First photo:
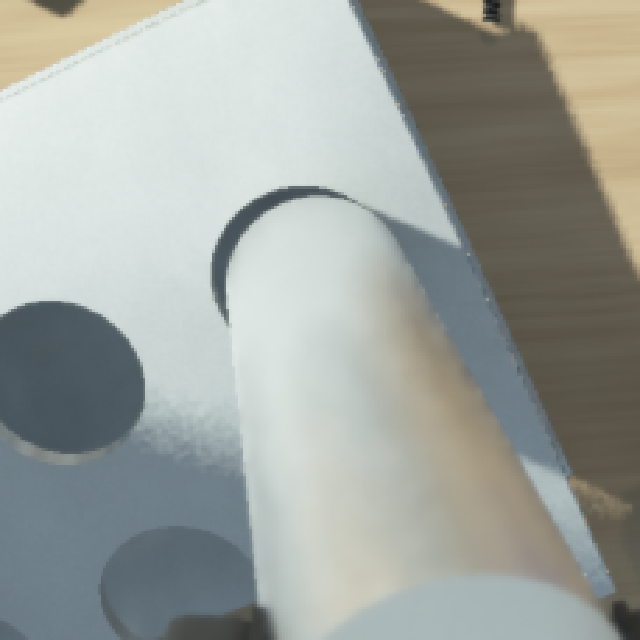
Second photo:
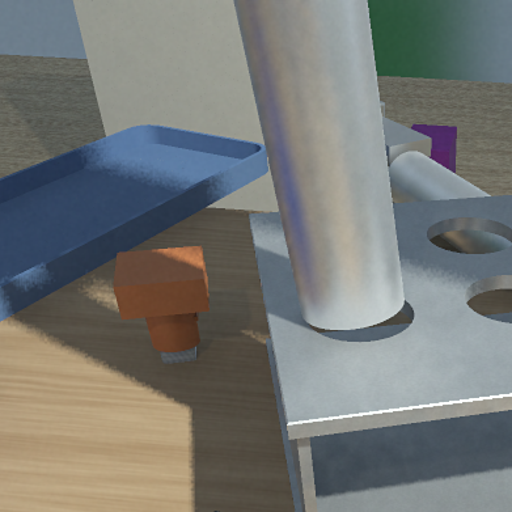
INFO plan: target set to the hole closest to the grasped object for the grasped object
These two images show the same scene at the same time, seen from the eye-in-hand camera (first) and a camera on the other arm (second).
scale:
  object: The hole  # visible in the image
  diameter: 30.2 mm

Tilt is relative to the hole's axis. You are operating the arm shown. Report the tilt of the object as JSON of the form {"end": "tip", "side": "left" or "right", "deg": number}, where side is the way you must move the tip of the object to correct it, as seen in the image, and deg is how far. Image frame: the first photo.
{"end": "tip", "side": "right", "deg": 6.6}
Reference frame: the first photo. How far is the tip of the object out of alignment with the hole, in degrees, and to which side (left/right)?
6.6 degrees, left
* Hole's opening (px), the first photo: (303, 276)
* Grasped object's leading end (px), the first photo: (317, 283)
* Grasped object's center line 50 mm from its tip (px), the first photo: (357, 410)
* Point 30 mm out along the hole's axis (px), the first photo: (298, 340)
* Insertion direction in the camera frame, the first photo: [0.01, -0.25, 0.97]
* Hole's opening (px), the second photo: (360, 314)
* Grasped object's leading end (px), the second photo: (353, 305)
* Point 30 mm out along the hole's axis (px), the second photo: (355, 208)
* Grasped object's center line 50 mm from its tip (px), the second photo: (320, 112)
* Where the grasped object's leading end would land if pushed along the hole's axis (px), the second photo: (353, 312)
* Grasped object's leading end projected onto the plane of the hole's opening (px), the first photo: (317, 279)
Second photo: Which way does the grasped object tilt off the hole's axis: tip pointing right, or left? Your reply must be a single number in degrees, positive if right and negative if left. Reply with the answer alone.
+6.2
